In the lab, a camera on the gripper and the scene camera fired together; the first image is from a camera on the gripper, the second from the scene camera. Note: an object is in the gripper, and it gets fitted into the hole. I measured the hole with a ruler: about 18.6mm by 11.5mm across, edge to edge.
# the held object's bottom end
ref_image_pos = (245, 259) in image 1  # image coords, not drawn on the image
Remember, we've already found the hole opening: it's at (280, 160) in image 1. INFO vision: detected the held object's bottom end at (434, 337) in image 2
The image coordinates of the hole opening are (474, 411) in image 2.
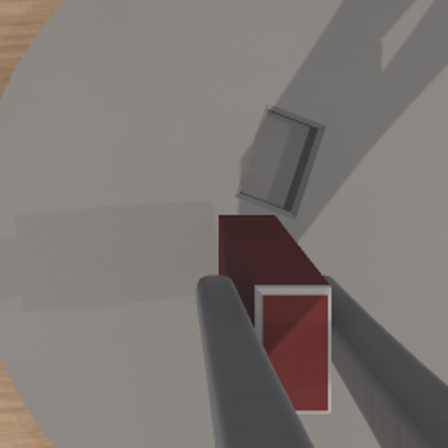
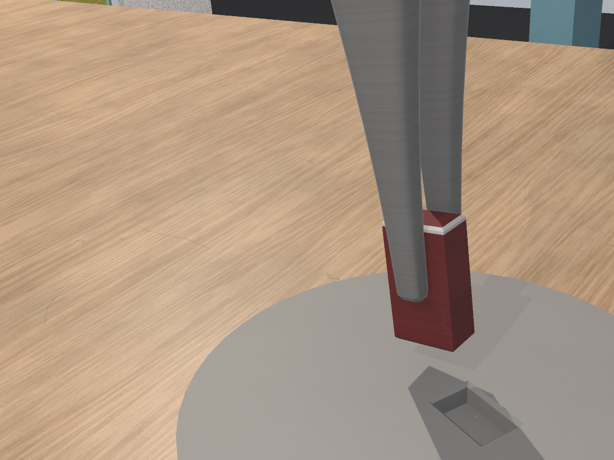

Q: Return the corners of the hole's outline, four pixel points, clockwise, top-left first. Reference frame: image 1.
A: (269, 109), (320, 128), (292, 213), (240, 193)
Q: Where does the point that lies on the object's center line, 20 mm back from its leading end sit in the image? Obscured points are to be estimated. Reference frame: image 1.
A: (270, 307)
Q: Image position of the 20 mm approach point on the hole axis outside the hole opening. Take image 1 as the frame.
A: (314, 173)
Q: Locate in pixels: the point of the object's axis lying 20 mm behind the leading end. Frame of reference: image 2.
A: (428, 268)
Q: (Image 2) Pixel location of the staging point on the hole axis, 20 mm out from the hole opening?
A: (475, 345)
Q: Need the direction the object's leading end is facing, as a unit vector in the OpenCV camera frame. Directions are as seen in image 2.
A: [0.14, 0.93, 0.35]
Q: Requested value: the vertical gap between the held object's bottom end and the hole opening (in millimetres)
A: 10
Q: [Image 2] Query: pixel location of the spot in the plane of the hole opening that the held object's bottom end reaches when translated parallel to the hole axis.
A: (434, 366)
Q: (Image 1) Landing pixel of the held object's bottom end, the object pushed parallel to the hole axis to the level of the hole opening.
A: (234, 247)
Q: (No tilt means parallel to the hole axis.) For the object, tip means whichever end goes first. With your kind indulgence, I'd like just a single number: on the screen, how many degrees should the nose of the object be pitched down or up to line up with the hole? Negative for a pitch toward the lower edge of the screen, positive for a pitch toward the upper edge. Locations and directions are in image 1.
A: -6.9°
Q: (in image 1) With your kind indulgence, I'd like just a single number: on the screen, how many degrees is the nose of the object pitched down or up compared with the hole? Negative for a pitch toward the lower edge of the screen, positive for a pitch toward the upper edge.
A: +6.9°
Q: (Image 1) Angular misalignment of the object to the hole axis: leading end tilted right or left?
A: right
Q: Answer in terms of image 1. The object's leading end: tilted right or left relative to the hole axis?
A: right
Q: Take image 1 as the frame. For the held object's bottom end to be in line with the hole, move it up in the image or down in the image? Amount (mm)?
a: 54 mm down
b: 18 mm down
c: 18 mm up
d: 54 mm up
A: c
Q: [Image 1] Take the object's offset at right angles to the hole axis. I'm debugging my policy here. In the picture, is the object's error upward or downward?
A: Downward
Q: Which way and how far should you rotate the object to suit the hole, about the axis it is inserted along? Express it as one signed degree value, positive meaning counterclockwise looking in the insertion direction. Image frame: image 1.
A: -20.9°
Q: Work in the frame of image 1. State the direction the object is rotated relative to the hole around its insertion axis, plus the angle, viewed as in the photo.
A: counterclockwise, 20.9°
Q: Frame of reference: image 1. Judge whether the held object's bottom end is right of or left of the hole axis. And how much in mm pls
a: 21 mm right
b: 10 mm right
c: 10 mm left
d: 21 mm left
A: c
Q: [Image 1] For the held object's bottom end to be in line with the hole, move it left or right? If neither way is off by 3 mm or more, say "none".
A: right
